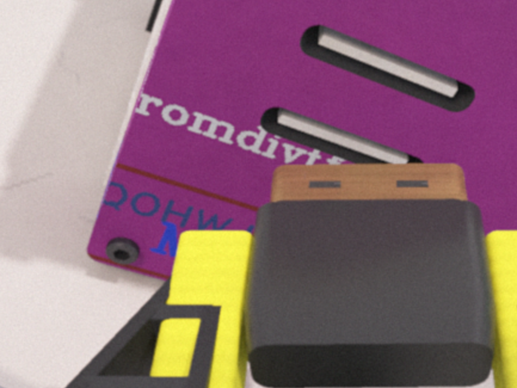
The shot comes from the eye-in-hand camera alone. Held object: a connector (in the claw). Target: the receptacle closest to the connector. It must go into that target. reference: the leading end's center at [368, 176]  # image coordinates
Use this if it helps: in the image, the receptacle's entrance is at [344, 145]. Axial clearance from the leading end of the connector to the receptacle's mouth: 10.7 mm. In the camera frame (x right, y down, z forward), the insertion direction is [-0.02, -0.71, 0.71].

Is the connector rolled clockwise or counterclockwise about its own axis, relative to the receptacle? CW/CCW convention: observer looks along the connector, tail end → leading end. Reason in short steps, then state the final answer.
Across its leading end, its midline runs from [273, 177] to [462, 175]
Matched to the receptacle, that would run from [279, 145] to [450, 205]
So it's rolled about 26° counterclockwise
Answer: Counterclockwise
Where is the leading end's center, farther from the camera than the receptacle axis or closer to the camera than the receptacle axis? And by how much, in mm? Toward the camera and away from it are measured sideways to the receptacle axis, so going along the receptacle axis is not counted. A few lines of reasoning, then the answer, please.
Leading end at [368, 176], receptacle at [344, 145]
Gap along the axis ≈ 10.7 mm
Pushed straight in, it lands at [367, 125]
Its miss has a component of 19.3 px closer to the camera
Scale that way ≈ 5.28 px/mm
Offset = 19.3 / 5.28 = 3.7 mm
Answer: 3.7 mm closer
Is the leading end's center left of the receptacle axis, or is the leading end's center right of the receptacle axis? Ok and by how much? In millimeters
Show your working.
Leading end at [368, 176], receptacle at [344, 145]
Gap along the axis ≈ 10.7 mm
Pushed straight in, it lands at [367, 125]
Its miss has a component of 23.0 px right
Scale that way ≈ 6.87 px/mm
Offset = 23.0 / 6.87 = 3.3 mm
Answer: 3.3 mm right
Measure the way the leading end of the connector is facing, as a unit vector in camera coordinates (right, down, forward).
[-0.01, -0.71, 0.71]
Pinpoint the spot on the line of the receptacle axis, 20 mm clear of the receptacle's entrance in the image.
[343, 246]
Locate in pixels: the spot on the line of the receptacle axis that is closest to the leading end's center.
[343, 195]
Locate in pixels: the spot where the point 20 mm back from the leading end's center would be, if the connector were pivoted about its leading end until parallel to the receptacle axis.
[370, 293]
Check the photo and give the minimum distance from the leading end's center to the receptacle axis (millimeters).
5.0
